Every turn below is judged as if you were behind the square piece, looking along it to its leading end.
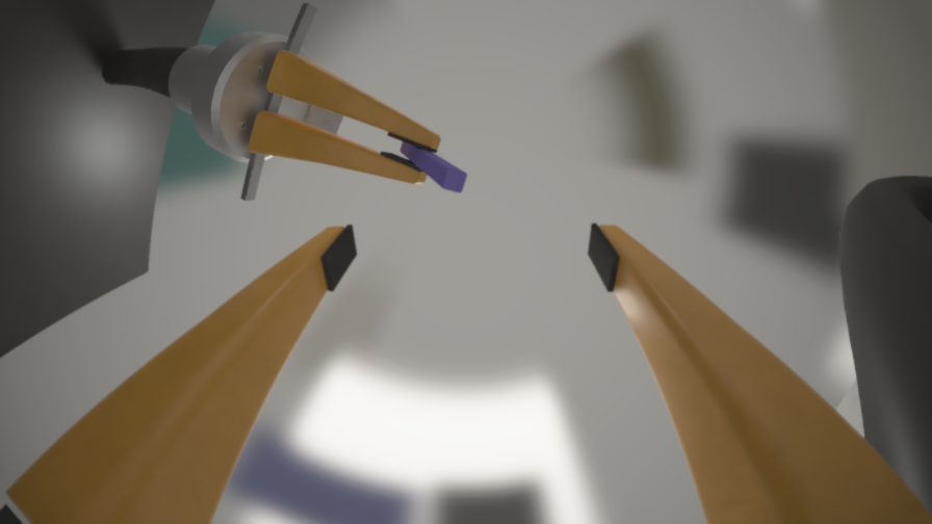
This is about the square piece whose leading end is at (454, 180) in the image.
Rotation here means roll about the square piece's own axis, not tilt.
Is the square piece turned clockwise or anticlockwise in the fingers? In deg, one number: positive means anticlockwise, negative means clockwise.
-4
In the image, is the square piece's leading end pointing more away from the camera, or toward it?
toward
